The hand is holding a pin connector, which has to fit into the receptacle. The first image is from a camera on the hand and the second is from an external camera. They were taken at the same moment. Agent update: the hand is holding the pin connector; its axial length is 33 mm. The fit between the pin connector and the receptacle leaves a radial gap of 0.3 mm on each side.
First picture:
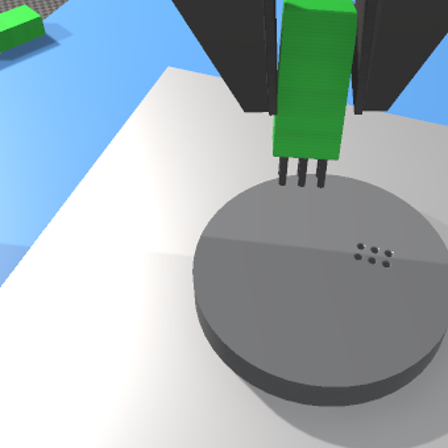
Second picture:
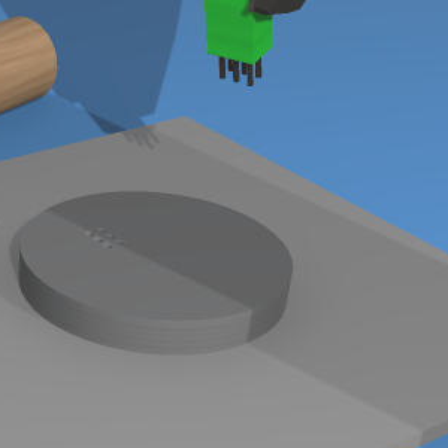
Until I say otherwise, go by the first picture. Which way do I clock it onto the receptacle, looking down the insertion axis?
Clockwise

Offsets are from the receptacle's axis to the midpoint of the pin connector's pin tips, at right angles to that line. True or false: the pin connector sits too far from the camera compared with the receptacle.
False

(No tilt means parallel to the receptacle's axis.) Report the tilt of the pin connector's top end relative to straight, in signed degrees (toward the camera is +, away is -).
-15°

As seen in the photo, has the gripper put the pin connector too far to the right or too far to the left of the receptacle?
It has put it too far to the left.

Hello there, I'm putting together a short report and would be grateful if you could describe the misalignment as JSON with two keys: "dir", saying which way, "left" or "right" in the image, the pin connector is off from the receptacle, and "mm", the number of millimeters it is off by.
{"dir": "left", "mm": 17.6}

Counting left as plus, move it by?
-17.6 mm
